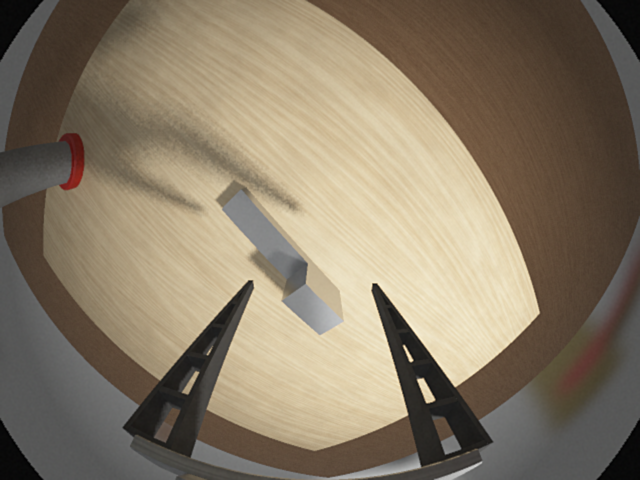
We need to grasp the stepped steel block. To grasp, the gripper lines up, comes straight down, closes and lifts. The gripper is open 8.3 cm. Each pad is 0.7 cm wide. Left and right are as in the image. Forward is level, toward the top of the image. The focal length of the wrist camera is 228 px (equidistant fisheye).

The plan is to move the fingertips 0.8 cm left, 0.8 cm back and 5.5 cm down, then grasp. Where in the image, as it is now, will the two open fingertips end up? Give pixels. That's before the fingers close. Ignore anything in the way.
(262, 260) and (350, 262)

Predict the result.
The fingers miss it, and close on air.
